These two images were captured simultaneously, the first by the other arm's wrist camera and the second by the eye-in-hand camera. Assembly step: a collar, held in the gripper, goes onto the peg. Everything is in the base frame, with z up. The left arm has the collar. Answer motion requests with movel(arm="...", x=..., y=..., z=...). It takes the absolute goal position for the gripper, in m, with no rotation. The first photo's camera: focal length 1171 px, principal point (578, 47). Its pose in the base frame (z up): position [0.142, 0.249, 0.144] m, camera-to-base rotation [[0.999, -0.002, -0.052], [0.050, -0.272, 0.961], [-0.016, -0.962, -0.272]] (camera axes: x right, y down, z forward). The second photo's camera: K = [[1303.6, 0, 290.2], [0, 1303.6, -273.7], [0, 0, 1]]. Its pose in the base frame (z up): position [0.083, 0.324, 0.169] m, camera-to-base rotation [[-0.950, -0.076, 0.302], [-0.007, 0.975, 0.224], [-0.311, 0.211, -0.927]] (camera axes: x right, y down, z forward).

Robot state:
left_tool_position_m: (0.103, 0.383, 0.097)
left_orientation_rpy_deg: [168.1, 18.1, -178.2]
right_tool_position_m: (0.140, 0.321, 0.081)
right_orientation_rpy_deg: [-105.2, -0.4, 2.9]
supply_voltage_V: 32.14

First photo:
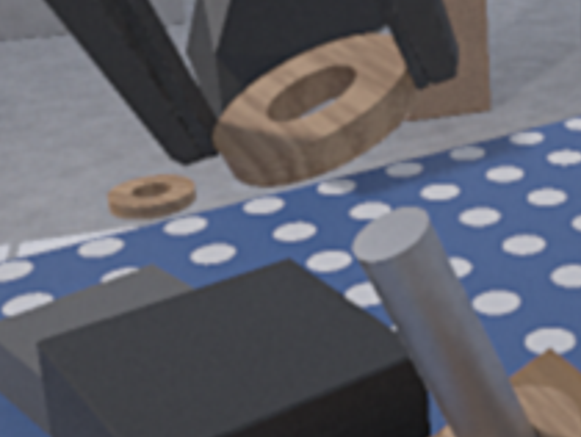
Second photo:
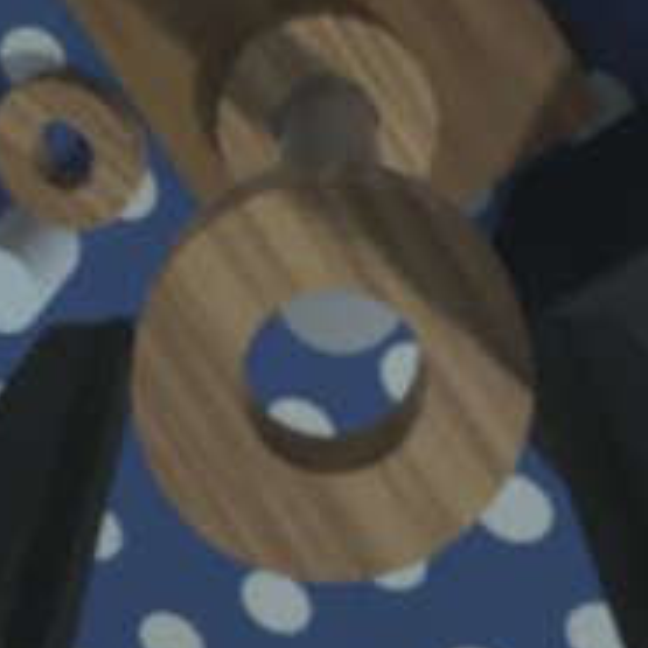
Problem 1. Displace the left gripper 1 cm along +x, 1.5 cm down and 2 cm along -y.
movel(arm="left", x=0.113, y=0.363, z=0.082)
